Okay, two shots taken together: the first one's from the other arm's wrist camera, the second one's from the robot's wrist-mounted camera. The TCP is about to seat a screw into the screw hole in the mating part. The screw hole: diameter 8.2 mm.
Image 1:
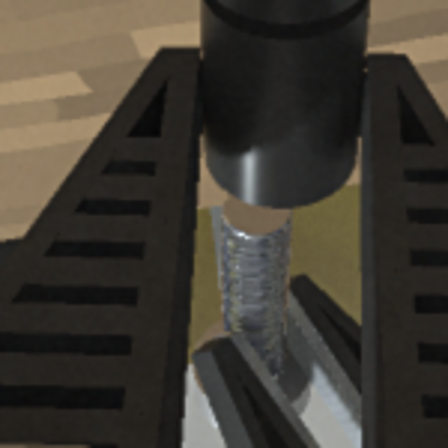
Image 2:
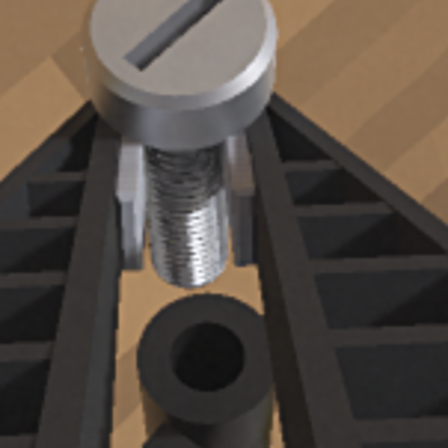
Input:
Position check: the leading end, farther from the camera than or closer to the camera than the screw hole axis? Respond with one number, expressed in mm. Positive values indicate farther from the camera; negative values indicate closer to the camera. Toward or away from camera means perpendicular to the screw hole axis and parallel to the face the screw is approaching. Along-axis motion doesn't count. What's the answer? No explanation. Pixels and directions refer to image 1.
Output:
4.3
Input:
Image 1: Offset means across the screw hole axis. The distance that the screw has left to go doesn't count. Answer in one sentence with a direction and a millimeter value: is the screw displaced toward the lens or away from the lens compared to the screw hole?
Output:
It is displaced 4.3 mm away from the lens.
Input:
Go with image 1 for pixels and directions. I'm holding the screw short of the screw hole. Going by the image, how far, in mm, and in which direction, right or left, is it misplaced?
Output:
2.3 mm, left
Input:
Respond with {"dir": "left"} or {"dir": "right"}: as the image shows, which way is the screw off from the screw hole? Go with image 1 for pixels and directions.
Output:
{"dir": "left"}
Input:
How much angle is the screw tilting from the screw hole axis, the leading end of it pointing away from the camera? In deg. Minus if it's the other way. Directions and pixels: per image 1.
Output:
-1
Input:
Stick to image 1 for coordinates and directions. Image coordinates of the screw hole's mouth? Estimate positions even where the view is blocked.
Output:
x=280, y=149
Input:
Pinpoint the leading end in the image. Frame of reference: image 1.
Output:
x=257, y=208
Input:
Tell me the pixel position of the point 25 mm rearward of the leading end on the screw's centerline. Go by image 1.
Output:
x=253, y=337
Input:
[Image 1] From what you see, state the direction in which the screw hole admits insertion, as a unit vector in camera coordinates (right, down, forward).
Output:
[0.03, -0.70, -0.71]
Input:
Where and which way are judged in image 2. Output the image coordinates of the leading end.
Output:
x=188, y=256
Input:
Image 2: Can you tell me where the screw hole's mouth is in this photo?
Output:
x=207, y=356
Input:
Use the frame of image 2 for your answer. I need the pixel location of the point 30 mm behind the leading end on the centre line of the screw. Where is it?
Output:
x=180, y=76
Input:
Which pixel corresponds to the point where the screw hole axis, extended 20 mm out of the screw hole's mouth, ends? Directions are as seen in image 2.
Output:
x=205, y=271
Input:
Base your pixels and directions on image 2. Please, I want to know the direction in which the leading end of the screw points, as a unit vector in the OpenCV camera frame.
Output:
[0.02, 0.51, 0.86]
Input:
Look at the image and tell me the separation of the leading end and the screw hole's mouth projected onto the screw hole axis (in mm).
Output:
14.5 mm
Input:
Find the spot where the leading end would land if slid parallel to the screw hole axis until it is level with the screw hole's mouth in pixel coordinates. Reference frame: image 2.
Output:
x=191, y=318
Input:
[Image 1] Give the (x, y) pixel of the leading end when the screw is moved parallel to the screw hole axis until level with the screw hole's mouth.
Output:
x=258, y=117
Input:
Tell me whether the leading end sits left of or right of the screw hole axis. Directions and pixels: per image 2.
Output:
left
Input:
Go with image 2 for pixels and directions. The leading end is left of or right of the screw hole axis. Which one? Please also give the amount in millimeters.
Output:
left, 1.6 mm
